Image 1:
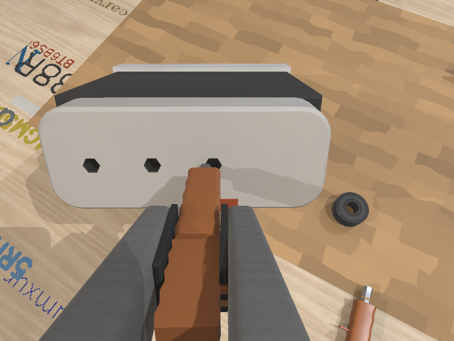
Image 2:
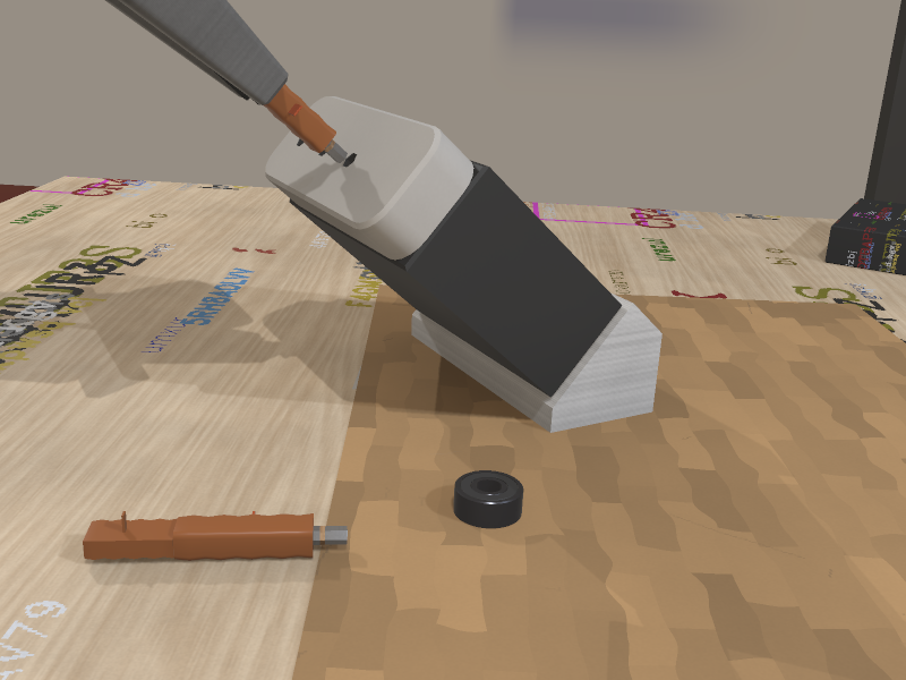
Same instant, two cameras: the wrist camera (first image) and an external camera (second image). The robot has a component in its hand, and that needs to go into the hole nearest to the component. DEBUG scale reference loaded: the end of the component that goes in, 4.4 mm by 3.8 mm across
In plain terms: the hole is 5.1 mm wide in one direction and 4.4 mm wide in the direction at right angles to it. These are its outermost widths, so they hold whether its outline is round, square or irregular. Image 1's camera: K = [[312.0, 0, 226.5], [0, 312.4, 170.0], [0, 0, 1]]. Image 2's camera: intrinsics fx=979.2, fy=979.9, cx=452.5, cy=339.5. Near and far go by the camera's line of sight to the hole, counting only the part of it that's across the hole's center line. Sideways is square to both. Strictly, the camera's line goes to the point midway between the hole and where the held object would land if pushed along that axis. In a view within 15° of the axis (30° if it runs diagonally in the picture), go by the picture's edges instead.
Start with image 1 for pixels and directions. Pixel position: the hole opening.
[213, 165]

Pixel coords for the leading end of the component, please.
[205, 168]

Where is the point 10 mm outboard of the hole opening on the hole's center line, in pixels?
[212, 178]

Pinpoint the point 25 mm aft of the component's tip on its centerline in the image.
[200, 210]

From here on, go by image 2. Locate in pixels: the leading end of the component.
[342, 158]

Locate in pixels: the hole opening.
[349, 160]

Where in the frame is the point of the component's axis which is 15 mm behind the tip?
[305, 124]

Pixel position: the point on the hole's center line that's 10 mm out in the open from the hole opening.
[325, 137]

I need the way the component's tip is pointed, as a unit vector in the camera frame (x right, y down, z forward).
[0.62, 0.53, 0.58]

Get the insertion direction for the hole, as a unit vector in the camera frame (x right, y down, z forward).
[0.63, 0.53, 0.57]

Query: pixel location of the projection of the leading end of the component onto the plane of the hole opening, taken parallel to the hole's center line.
[345, 160]

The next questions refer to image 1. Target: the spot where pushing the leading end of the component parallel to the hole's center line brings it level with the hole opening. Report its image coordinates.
[205, 167]

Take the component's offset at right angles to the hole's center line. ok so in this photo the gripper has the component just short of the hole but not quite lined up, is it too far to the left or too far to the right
too far to the left

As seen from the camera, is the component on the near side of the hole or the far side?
far

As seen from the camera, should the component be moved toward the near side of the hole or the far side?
near

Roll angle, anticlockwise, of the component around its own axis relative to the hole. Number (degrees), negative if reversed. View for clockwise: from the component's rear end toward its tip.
0

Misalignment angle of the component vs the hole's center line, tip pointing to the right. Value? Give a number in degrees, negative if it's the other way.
-1
